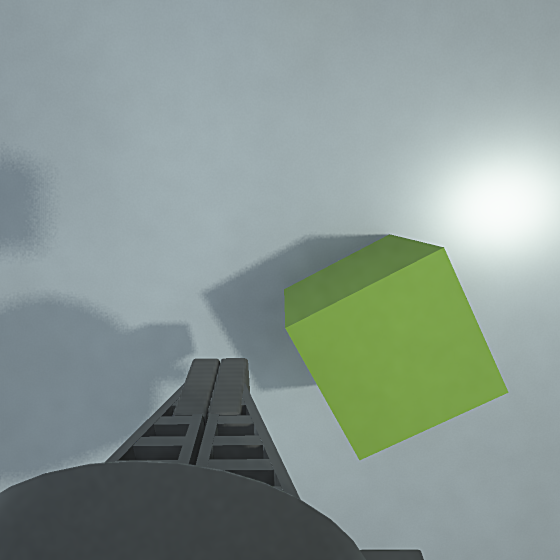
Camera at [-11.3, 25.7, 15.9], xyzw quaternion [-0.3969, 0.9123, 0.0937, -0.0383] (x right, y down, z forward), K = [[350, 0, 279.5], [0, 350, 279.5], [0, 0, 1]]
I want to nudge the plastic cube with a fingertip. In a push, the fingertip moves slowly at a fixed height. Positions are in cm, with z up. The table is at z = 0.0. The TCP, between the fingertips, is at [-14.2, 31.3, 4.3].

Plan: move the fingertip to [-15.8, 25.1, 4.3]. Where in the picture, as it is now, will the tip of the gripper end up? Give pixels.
[384, 295]

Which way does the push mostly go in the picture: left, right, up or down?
right

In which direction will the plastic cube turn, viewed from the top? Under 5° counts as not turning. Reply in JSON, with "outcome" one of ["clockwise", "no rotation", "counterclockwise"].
{"outcome": "clockwise"}
